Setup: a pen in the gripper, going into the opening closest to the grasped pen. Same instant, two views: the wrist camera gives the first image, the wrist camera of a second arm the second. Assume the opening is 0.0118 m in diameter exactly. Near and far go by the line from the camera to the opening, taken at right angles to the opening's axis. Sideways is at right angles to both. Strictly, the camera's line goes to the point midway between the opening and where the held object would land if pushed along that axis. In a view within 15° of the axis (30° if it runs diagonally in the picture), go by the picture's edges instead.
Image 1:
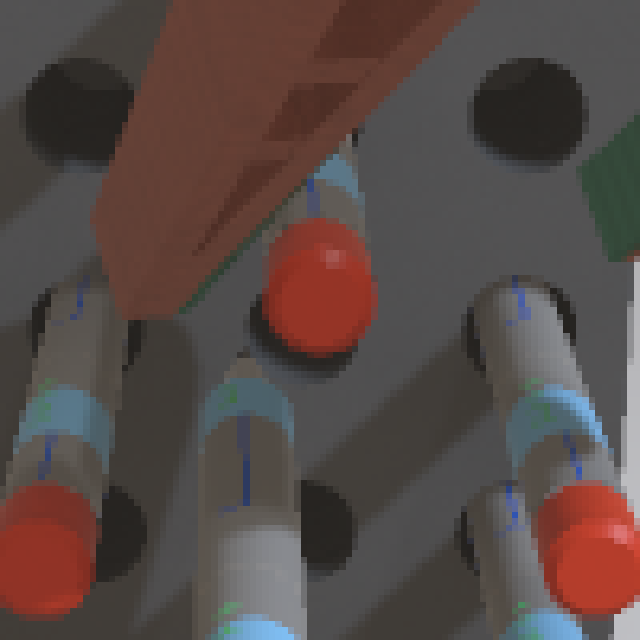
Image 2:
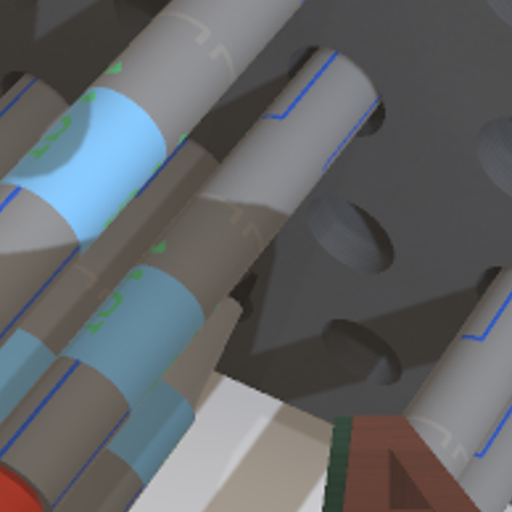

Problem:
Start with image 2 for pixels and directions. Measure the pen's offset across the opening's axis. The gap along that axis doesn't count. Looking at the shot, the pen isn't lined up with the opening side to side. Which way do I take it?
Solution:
Right

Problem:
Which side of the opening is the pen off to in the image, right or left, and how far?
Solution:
Left, 5.8 mm

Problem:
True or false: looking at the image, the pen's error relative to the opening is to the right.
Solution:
False
